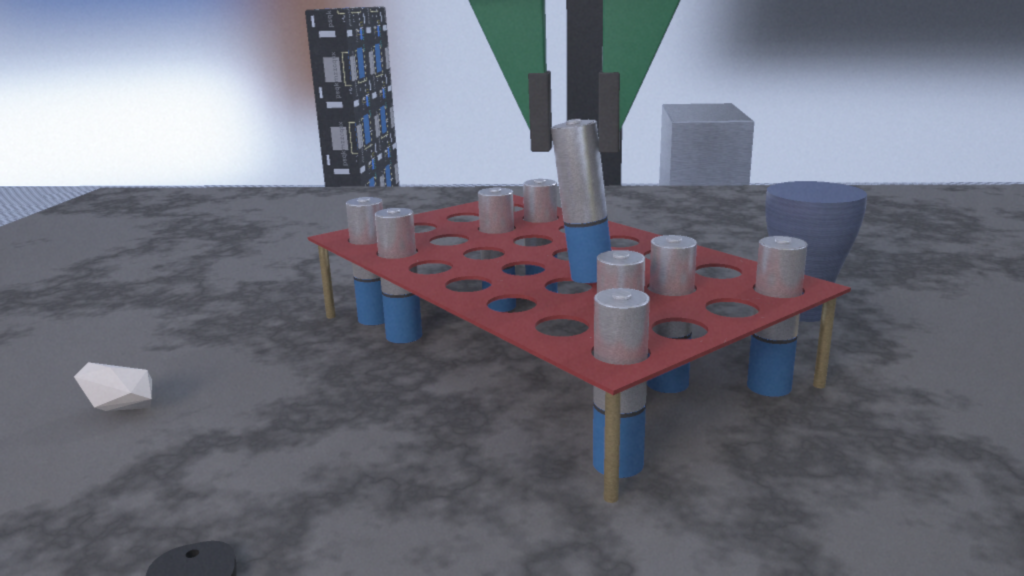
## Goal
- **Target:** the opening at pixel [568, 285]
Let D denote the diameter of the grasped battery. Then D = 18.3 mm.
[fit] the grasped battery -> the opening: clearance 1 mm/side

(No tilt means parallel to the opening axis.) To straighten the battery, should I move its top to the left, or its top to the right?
Top to the right
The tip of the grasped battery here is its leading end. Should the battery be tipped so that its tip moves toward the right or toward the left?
Its tip should move toward the left.
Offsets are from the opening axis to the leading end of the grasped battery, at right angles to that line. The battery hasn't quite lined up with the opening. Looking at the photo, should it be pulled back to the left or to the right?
It should be pulled back to the left.
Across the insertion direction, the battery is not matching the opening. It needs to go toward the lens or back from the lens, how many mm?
Toward the lens, 5.5 mm.
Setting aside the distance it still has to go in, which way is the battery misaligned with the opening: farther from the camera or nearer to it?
Farther
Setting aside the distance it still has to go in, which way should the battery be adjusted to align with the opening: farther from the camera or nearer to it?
Nearer
